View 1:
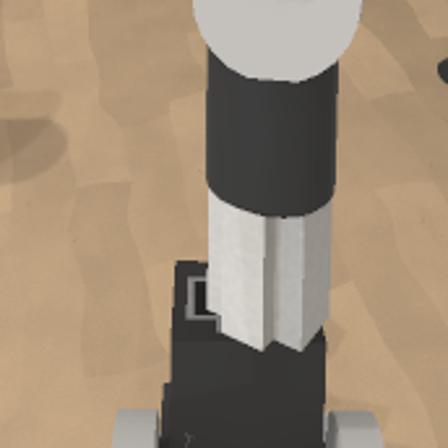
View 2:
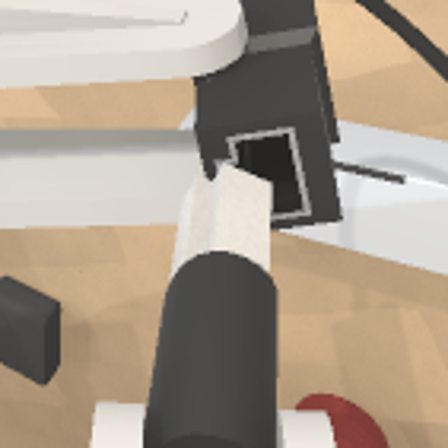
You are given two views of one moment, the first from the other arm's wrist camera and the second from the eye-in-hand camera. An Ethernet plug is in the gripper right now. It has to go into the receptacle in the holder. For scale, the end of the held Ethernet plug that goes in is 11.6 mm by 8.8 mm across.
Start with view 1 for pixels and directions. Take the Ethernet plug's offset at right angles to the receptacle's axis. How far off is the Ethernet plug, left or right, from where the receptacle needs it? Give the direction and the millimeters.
3 mm right
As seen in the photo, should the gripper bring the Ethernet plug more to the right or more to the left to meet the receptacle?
It should bring it more to the left.
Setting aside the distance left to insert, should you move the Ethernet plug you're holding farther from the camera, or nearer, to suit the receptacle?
Farther
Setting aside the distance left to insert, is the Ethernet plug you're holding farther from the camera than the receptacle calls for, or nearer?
Nearer
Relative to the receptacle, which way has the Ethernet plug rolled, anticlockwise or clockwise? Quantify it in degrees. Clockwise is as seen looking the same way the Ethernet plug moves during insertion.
35 degrees clockwise
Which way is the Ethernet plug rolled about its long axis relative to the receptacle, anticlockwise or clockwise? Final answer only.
Clockwise
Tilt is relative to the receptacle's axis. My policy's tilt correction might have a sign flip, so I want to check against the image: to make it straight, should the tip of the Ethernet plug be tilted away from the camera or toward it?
The tip should be tilted toward the camera.
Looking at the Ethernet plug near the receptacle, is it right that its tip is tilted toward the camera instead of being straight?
No
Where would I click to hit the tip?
(268, 315)
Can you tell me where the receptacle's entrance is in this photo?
(244, 298)
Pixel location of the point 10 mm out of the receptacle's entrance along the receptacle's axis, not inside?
(245, 215)
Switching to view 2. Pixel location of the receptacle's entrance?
(269, 176)
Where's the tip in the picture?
(228, 205)
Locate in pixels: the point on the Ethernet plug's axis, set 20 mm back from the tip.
(217, 333)
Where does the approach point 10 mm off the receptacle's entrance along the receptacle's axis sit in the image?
(273, 232)
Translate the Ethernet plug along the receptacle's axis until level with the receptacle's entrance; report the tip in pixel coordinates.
(228, 197)
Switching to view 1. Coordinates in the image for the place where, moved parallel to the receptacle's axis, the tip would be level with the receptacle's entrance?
(267, 328)
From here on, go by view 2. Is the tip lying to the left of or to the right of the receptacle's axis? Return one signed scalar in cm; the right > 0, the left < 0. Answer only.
-0.5
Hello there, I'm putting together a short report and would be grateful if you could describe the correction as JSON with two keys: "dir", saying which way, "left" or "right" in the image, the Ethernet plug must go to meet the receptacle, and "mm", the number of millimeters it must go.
{"dir": "right", "mm": 5}
